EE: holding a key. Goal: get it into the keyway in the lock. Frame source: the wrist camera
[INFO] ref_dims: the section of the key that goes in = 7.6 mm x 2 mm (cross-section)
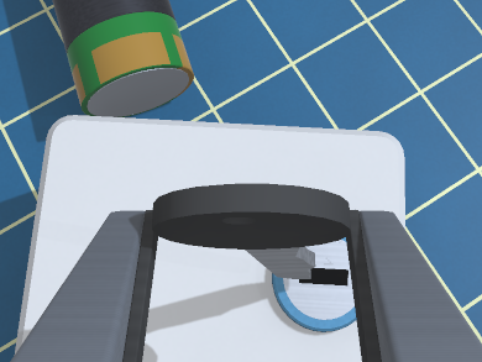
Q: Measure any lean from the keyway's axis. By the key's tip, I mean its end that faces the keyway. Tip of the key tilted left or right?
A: Right

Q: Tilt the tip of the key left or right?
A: Left

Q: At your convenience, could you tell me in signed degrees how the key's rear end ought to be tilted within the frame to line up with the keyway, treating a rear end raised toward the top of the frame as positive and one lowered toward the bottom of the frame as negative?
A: -3°

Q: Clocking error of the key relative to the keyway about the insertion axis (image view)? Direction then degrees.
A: CCW 3 deg

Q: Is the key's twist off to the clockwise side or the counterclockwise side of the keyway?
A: counterclockwise

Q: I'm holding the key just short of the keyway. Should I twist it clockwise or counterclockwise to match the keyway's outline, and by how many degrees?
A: Clockwise, 3 degrees.

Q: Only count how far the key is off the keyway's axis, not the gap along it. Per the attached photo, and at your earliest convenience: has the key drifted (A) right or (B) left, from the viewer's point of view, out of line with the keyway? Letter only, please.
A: B
